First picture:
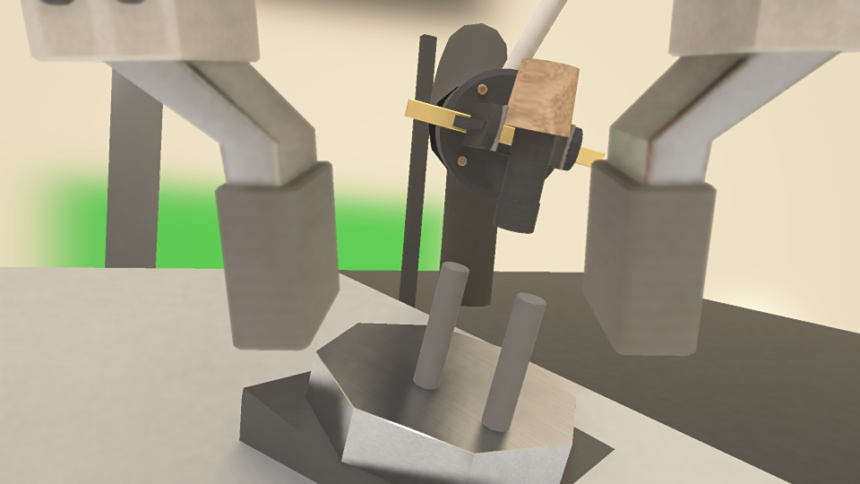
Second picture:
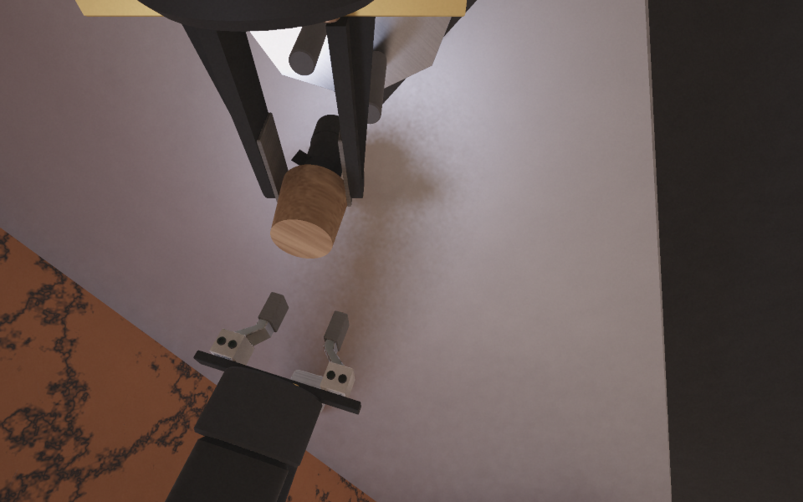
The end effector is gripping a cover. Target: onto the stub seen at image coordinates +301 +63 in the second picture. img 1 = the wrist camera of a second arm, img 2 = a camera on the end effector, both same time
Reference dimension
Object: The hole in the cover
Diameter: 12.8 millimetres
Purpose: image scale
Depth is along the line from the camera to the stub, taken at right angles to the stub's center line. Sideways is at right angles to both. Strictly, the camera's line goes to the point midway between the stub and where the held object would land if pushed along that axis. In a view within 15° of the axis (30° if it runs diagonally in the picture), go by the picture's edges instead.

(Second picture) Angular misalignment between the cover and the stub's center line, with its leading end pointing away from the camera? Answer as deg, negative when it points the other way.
-2
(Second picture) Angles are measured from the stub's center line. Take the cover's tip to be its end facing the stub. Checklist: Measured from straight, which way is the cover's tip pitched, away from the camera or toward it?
The tip is pitched 2° toward the camera.
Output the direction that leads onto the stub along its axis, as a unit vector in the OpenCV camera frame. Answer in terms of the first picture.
[-0.23, 0.95, 0.20]
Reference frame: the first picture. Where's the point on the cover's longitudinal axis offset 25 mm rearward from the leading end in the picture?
(527, 167)
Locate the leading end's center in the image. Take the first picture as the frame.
(513, 228)
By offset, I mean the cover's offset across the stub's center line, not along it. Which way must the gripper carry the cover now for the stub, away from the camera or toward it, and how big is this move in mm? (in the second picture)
Toward the camera, 10.1 mm.
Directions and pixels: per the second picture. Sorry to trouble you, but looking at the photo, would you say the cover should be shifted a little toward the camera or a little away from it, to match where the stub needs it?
toward
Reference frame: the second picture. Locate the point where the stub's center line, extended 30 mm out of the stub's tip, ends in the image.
(287, 98)
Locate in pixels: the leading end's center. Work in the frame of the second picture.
(334, 130)
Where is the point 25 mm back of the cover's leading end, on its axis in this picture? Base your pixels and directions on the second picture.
(323, 166)
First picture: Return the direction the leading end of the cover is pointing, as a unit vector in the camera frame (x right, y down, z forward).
[-0.19, 0.96, 0.23]
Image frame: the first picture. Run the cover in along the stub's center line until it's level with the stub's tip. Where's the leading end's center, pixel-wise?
(497, 285)
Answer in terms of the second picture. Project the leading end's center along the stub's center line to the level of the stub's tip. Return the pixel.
(341, 101)
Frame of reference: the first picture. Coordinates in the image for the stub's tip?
(456, 265)
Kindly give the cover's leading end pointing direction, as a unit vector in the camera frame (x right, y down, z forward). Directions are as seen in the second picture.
[0.08, -0.79, 0.60]
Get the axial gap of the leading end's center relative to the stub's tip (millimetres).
24.9
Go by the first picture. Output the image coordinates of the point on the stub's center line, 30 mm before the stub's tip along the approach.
(473, 200)
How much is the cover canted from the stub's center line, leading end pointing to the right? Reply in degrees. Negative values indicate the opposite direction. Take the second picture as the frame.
2
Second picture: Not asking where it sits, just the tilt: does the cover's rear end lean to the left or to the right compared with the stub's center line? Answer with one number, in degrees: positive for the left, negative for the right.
2
